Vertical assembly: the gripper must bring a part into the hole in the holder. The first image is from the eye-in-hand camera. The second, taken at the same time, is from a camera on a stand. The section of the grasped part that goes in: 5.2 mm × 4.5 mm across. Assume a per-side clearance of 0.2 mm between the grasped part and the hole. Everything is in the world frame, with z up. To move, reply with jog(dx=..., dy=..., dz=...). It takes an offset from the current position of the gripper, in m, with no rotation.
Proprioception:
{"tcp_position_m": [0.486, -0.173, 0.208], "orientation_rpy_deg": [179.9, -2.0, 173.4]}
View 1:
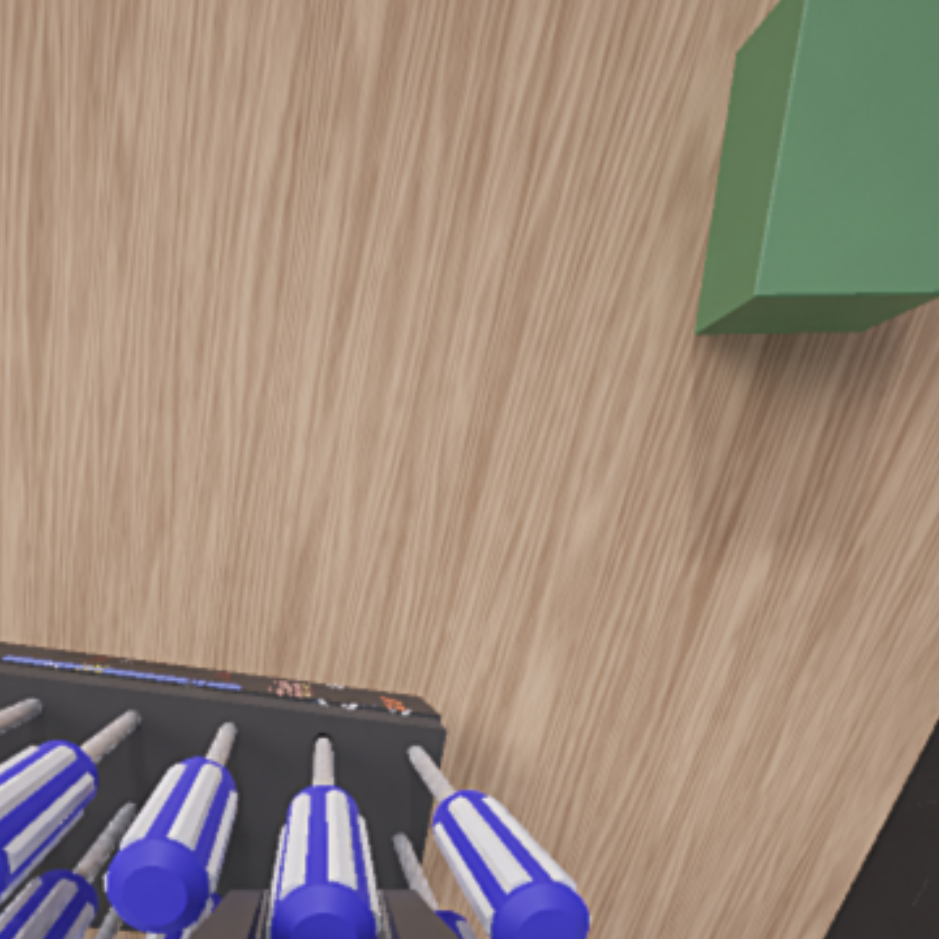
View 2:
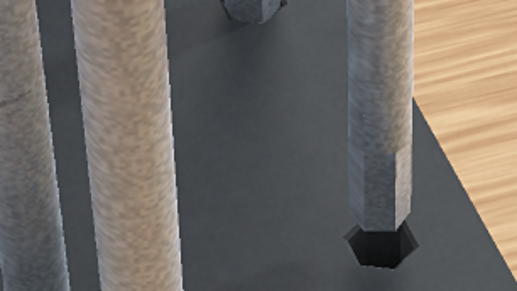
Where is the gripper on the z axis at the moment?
0.208 m

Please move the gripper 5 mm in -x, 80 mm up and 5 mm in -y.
jog(dx=-0.005, dy=-0.005, dz=0.080)
